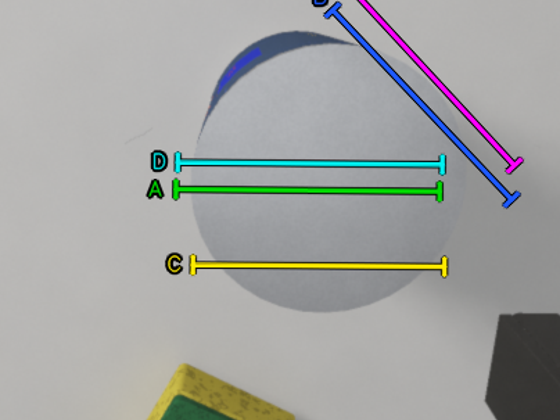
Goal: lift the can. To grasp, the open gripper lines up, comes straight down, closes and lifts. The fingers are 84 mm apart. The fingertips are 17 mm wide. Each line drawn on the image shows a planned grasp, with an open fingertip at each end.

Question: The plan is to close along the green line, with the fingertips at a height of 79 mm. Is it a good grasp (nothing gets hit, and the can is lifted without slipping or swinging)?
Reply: Yes.
